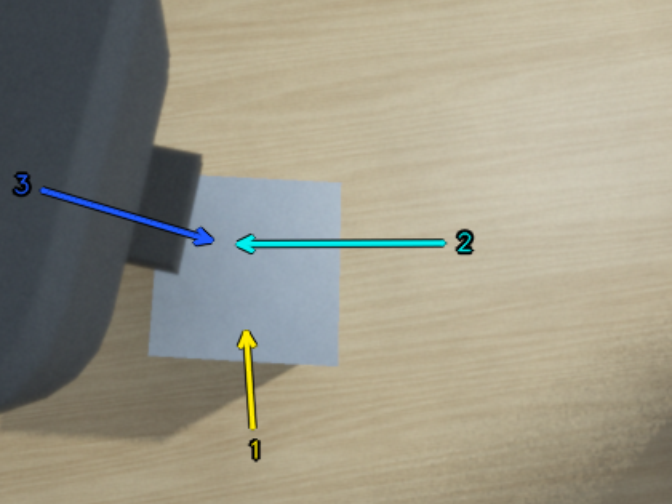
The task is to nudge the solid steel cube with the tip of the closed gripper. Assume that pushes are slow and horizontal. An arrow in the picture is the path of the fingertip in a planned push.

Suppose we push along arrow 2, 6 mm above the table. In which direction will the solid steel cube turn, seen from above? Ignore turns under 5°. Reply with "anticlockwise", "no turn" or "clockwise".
anticlockwise
